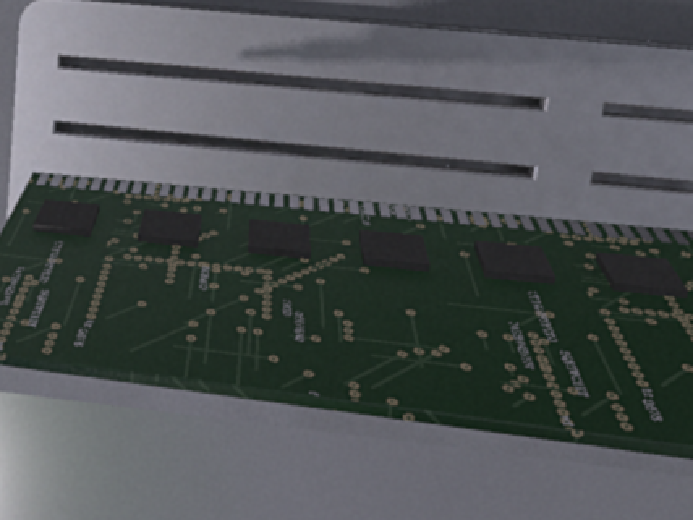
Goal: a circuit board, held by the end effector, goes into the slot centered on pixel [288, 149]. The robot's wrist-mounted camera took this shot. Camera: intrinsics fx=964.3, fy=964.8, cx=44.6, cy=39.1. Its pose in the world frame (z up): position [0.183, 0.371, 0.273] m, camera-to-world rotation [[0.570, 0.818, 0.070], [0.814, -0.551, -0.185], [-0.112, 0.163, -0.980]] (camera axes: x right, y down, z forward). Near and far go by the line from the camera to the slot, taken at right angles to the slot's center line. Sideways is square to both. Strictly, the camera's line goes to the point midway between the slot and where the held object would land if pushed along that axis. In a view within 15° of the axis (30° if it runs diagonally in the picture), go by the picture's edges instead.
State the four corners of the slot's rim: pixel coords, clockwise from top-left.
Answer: (64, 123), (525, 166), (523, 177), (63, 133)

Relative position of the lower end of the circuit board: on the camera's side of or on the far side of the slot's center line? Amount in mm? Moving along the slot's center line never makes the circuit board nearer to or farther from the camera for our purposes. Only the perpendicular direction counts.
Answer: Camera's side, 5.4 mm

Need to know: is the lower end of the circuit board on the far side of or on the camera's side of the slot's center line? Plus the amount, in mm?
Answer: Camera's side, 5.4 mm

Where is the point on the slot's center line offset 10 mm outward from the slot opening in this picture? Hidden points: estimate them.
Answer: (296, 164)

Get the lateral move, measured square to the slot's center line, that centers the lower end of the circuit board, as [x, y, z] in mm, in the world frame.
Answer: [5.0, -4.8, 0.0]

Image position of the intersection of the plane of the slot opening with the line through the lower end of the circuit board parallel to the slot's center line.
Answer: (296, 115)

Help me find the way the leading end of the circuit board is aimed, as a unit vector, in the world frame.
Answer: [-0.07, 0.19, -0.98]

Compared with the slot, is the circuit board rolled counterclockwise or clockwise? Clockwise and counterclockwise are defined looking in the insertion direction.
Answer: Counterclockwise

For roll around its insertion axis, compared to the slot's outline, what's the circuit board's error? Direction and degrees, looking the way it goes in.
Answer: Counterclockwise 3°

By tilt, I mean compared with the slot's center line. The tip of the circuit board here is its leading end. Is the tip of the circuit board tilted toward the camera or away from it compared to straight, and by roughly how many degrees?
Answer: Toward the camera, 5°

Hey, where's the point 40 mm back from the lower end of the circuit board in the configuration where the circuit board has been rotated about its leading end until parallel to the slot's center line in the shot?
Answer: (428, 337)

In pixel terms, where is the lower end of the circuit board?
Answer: (349, 204)

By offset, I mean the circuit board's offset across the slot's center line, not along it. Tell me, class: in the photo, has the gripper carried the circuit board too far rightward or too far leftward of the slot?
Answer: It has carried it too far rightward.

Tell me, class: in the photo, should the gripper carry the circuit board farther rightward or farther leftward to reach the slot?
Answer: It should carry it farther leftward.

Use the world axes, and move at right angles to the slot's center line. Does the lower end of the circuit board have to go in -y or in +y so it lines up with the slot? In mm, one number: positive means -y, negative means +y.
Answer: 4.8

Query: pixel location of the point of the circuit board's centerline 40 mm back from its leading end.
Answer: (373, 392)

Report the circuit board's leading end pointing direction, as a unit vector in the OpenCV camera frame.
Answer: [0.23, -0.32, 0.92]

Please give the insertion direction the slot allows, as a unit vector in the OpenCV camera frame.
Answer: [0.11, -0.16, 0.98]

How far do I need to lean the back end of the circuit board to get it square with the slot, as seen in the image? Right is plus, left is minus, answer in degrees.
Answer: 11°

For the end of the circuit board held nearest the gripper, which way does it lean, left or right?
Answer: left
